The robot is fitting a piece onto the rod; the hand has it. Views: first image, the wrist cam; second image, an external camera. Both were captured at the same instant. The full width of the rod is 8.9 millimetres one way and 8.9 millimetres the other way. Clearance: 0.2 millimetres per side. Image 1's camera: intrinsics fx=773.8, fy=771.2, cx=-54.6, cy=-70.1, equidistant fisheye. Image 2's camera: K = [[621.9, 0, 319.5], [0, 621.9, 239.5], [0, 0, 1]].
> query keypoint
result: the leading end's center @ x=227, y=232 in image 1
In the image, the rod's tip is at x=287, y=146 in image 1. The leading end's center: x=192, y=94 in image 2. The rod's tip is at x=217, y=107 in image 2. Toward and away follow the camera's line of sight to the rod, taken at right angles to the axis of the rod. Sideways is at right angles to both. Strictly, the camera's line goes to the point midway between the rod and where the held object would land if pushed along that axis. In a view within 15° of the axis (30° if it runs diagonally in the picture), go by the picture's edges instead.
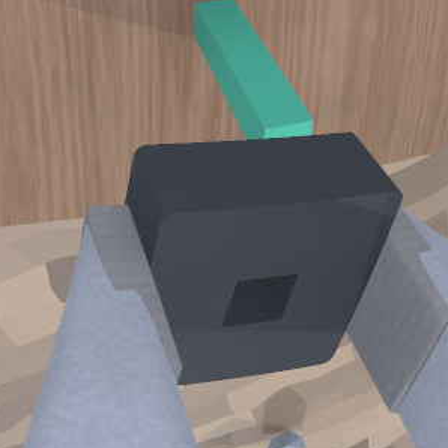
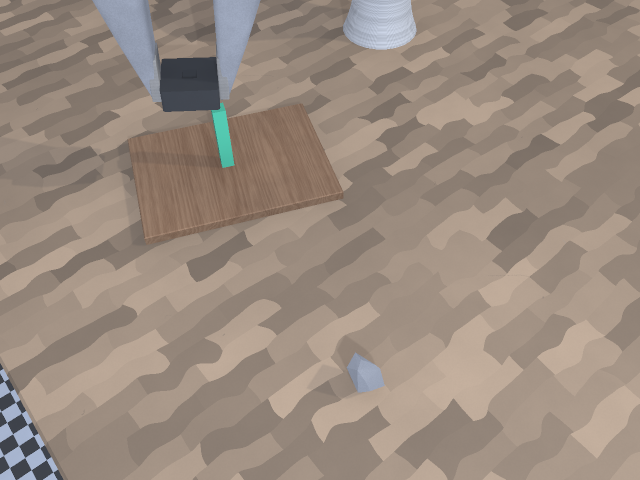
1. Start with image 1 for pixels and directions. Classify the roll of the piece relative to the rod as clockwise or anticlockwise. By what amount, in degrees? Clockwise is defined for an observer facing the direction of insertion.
9.9° clockwise

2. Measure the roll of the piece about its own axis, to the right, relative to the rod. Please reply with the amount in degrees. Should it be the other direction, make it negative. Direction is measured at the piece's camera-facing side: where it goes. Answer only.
9.9

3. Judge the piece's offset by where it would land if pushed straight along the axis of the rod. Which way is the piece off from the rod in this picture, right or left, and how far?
Left, 15 mm

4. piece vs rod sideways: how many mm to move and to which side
15 mm, right
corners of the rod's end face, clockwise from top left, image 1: x=264, y=129, x=313, y=120, x=308, y=161, x=261, y=170
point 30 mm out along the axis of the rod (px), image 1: x=350, y=264
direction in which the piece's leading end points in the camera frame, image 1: [-0.02, -0.32, 0.95]
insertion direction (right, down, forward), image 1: [0.05, -0.33, 0.94]
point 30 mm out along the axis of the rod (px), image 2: x=211, y=69
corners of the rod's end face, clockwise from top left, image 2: x=209, y=105, x=222, y=102, x=225, y=110, x=212, y=113
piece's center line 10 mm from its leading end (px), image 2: x=190, y=80
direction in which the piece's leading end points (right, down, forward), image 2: [-0.05, 0.65, 0.76]
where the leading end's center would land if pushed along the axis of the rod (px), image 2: x=196, y=114
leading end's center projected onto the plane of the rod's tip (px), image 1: x=203, y=169
